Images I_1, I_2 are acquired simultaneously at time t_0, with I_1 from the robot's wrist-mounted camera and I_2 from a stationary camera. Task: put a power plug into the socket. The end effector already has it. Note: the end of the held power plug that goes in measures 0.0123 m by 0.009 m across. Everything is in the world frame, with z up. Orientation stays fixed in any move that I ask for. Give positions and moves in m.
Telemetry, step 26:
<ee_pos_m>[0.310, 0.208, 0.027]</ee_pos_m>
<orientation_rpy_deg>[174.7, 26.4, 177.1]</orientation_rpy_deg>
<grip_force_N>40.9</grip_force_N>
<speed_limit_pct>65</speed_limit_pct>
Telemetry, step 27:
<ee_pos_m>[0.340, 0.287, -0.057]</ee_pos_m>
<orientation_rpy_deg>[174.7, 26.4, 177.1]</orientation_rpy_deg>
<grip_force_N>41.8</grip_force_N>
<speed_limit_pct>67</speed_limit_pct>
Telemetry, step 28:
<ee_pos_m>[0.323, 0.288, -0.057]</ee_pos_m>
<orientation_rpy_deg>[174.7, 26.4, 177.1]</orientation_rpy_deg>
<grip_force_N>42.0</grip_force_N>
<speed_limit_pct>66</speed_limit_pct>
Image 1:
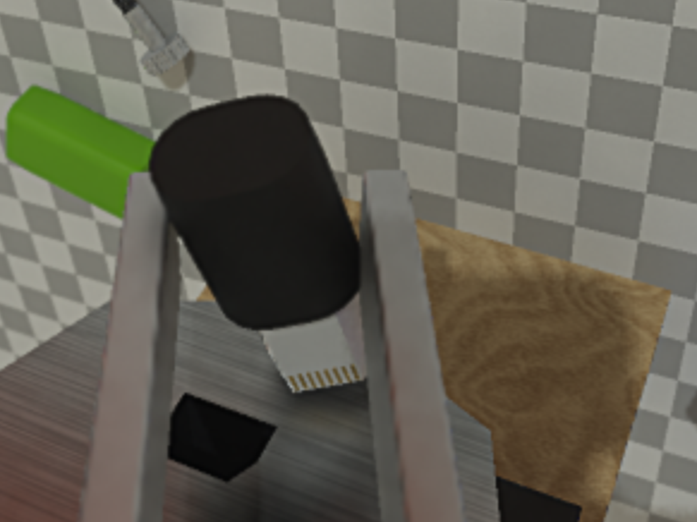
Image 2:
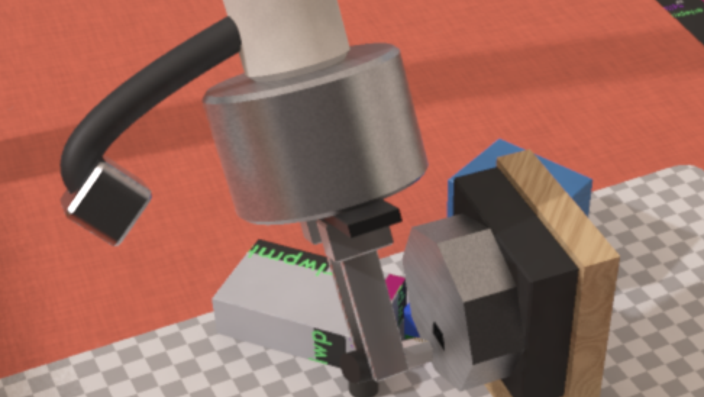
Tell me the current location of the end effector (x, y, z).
[0.323, 0.288, -0.057]
